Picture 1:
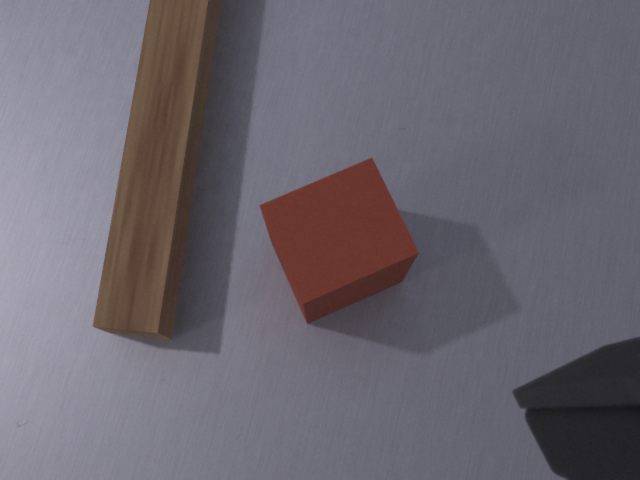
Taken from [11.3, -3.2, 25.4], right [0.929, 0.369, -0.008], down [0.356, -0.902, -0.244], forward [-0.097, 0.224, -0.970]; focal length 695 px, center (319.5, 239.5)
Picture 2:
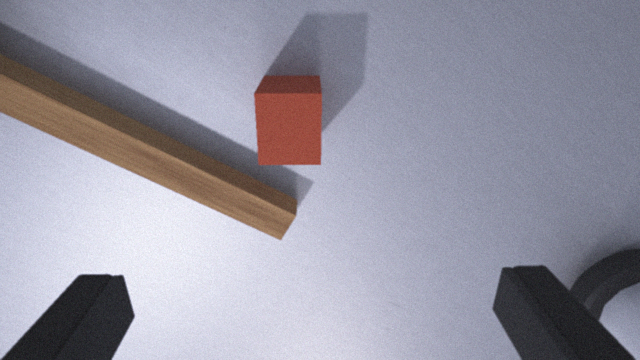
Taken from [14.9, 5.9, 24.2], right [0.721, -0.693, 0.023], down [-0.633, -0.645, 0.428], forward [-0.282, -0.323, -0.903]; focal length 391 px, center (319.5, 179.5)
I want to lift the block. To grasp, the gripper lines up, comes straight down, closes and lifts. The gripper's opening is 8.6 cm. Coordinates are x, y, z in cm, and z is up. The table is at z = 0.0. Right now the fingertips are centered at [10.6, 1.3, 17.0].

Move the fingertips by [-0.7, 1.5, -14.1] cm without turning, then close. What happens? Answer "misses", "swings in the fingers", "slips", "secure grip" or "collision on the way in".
secure grip

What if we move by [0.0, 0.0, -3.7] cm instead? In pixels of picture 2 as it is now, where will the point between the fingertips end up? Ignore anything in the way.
[313, 212]

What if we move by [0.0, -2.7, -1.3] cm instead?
[379, 311]
